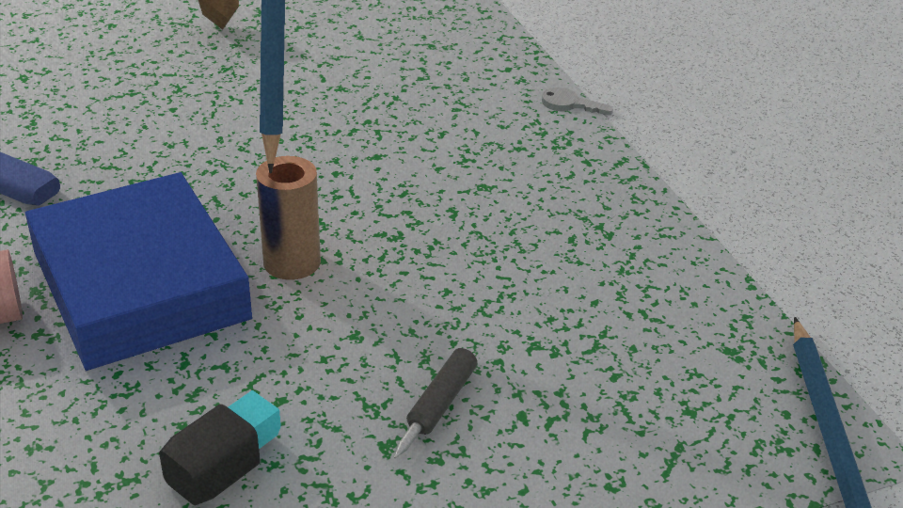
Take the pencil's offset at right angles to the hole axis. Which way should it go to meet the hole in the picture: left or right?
Right
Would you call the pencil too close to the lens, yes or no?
Yes
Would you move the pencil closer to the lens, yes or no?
No
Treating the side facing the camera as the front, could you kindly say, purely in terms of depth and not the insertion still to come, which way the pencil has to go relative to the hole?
Toward the back
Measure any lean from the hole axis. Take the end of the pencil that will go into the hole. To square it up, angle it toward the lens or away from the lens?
Away from the lens
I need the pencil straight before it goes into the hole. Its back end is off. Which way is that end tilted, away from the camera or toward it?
Away from the camera.
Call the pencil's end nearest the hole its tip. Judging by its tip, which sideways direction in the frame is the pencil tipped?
Left
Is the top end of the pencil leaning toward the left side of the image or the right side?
Right side
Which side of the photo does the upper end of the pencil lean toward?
The right.
